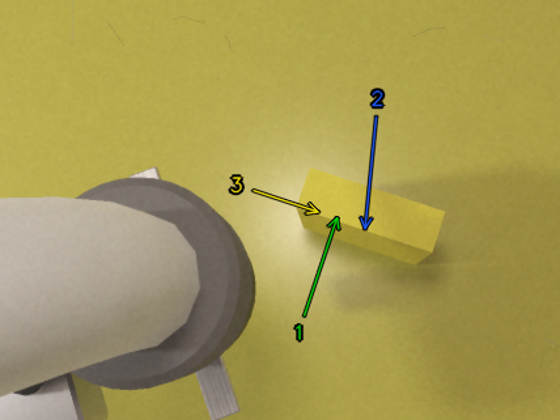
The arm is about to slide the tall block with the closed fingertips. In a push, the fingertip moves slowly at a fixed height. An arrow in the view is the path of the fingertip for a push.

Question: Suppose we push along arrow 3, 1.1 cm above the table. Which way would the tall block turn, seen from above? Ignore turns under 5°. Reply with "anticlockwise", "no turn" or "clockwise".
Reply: no turn
